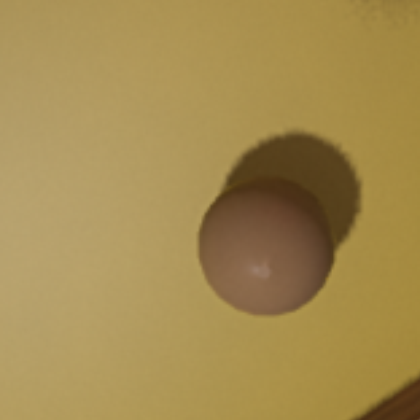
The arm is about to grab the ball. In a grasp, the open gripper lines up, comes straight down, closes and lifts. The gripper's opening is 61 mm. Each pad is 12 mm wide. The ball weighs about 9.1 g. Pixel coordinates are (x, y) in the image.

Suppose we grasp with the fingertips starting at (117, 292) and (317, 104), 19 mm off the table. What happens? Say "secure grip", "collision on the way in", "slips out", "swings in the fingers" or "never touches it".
slips out
